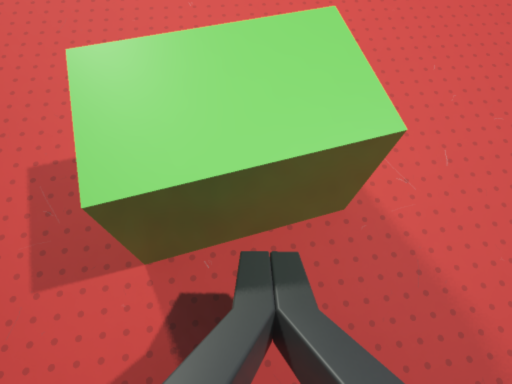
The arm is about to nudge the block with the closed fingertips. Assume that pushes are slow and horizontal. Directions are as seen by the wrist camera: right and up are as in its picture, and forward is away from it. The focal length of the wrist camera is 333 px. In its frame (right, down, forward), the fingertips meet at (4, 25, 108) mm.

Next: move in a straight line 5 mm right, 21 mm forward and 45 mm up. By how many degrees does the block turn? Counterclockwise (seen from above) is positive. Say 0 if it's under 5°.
21
